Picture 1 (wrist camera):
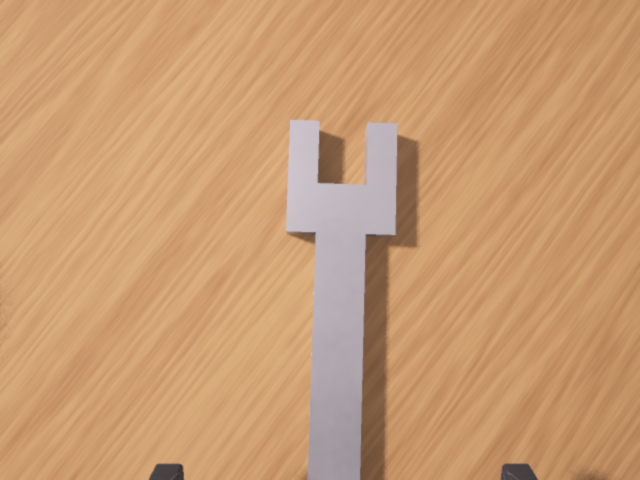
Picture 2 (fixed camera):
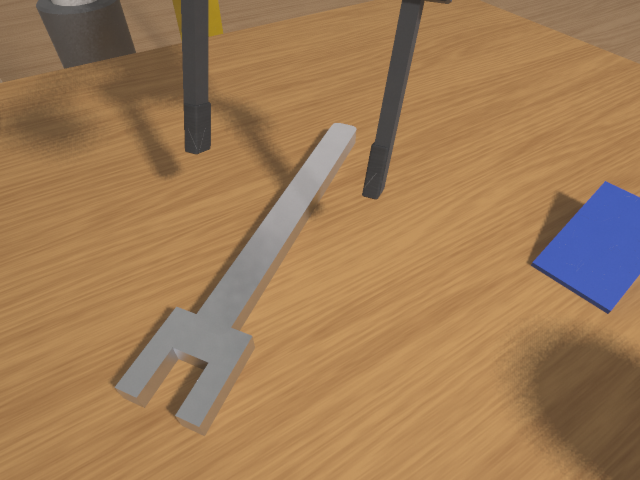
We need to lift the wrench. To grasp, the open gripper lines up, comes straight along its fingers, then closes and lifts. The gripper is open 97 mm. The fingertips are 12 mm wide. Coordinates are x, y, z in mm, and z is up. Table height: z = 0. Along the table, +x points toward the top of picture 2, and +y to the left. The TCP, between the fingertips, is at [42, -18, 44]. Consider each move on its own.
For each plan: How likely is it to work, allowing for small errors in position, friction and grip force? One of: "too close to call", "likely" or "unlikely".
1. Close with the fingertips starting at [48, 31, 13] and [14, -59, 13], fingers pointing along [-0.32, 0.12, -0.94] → too close to call
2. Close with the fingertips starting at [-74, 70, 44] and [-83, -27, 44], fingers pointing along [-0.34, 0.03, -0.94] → unlikely
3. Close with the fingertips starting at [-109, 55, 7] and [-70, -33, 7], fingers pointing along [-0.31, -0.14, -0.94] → unlikely
